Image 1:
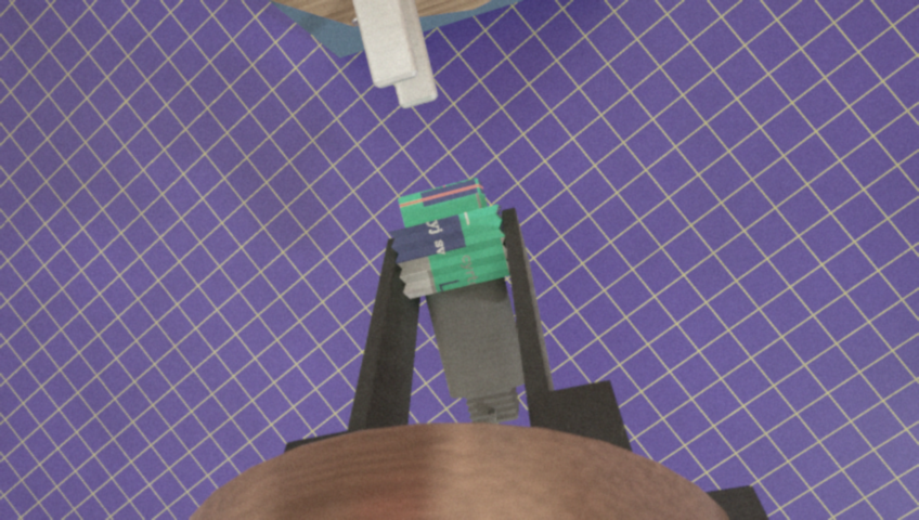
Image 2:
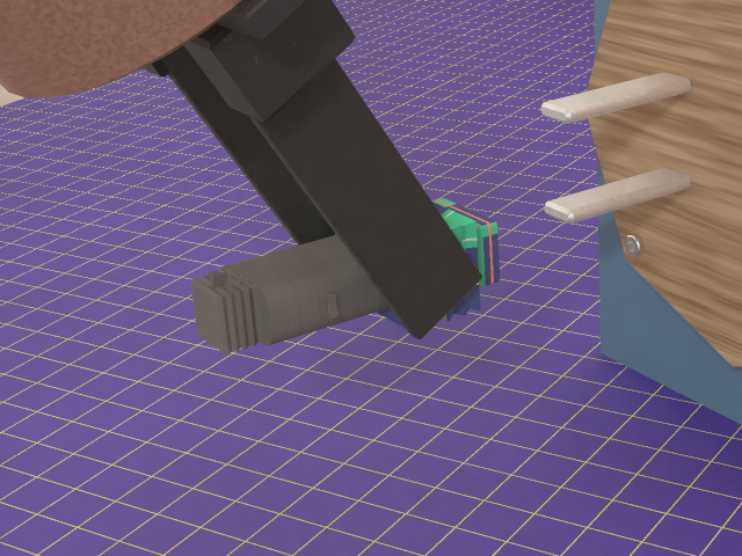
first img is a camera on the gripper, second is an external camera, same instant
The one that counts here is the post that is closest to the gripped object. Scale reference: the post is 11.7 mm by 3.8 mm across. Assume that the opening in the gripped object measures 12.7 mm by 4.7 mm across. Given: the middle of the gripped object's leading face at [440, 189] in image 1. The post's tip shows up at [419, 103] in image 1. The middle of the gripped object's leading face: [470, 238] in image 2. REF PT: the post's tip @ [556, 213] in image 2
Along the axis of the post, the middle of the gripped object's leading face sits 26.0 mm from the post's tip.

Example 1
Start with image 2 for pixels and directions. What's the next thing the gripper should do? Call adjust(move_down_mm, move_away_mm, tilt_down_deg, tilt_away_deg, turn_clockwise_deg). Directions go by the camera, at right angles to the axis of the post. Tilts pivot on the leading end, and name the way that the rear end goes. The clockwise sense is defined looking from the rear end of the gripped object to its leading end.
adjust(0.0, 0.0, 0, 0, 0)

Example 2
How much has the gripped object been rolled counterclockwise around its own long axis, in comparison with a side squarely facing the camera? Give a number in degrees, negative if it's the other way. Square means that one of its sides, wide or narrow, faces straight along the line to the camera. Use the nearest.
-25

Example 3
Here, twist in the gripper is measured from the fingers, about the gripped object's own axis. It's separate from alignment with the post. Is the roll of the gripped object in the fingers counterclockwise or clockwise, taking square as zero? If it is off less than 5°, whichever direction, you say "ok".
ok
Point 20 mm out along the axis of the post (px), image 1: [436, 169]
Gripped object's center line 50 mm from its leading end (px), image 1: [480, 350]
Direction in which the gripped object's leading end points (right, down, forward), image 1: [-0.24, -0.97, -0.05]
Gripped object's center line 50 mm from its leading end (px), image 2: [289, 292]
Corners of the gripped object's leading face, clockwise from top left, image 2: [441, 196], [497, 221], [500, 282], [445, 255]
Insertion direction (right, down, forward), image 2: [0.85, -0.25, 0.46]
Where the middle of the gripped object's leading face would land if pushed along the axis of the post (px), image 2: [556, 213]
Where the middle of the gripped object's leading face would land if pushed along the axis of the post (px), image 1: [419, 103]
